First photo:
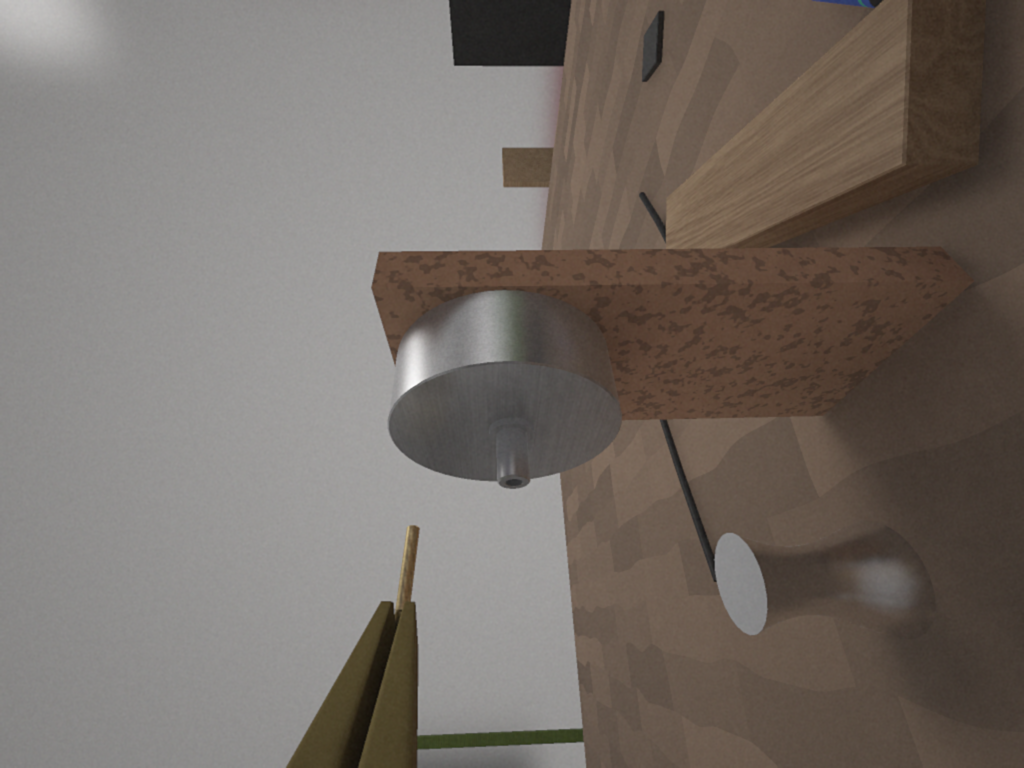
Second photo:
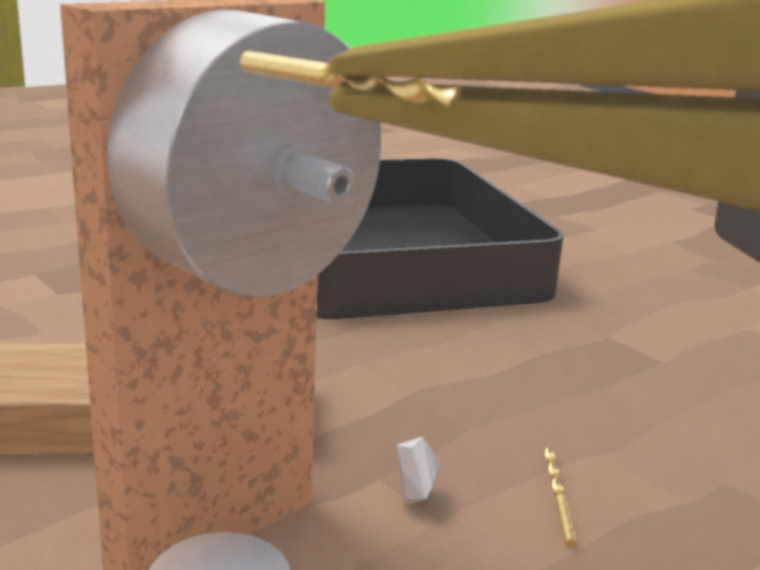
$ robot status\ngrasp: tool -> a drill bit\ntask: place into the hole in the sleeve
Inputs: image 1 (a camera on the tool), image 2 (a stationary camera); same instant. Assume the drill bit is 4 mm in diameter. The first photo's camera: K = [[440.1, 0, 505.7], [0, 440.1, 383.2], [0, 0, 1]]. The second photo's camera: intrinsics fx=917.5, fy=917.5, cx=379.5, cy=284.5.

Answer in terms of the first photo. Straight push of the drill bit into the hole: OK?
No. Tilt the drill bit's rear end 2° to the right, pivoting on its leading end. Shift the drill bit 27.8 mm to the right and 30.6 mm toward the viewer. Then guide it straight in.
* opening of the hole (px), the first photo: (513, 482)
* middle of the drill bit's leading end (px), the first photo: (413, 526)
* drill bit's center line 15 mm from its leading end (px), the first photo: (406, 578)
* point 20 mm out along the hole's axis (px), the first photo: (517, 563)
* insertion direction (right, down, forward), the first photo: [-0.03, -0.81, 0.59]
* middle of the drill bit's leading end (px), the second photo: (247, 61)
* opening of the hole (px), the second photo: (341, 185)
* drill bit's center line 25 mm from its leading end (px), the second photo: (335, 76)
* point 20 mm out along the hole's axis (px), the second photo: (405, 207)
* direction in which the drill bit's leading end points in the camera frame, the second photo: [-0.72, -0.26, 0.64]
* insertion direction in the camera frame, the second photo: [-0.71, -0.30, 0.63]
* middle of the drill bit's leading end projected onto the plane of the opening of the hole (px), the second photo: (243, 60)
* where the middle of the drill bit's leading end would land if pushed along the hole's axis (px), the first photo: (413, 522)
